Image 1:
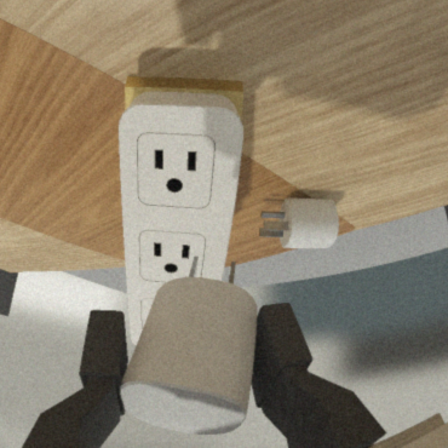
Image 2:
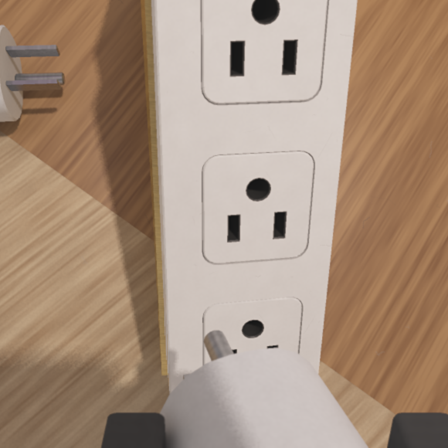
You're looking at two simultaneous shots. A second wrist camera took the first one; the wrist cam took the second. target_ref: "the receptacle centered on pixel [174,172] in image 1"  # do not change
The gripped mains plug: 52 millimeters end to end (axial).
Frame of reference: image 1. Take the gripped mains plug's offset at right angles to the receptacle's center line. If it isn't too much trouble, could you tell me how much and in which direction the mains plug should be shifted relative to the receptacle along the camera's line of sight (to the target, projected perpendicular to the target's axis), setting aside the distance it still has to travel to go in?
24.6 mm toward the camera

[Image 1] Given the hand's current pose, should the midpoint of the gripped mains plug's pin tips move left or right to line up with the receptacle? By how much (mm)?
Left, 15.8 mm

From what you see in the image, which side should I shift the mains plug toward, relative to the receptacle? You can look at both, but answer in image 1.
The left

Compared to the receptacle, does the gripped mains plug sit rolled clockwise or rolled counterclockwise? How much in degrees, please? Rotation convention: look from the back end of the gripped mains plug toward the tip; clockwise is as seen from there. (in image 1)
0 degrees

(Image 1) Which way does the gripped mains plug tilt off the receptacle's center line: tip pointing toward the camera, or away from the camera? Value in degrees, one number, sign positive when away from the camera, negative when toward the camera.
-1

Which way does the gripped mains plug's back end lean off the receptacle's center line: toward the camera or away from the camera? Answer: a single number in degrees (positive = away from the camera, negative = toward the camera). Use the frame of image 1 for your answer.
1

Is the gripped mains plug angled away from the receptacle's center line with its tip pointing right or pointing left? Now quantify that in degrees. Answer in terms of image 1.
Right, 8 degrees

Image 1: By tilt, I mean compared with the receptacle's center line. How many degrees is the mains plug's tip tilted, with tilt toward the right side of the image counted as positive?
8°

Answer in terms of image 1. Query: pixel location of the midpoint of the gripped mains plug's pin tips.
(212, 275)

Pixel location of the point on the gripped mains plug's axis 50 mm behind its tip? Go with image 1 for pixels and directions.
(181, 406)

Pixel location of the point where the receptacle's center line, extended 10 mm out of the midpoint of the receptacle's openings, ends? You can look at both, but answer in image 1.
(173, 184)

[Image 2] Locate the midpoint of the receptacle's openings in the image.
(252, 344)

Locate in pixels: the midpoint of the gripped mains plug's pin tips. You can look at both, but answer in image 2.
(213, 359)

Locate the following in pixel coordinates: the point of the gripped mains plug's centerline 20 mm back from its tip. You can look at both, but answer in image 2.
(245, 433)

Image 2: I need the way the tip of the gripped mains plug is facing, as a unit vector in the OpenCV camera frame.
[-0.28, -0.33, 0.90]

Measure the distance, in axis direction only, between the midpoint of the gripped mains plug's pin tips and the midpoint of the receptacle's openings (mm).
30.3 mm

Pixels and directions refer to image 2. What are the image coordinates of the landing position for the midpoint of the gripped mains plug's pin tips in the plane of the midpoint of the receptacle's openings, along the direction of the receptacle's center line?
(197, 281)

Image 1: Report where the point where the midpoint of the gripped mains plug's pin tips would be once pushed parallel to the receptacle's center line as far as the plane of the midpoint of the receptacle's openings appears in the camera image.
(211, 225)
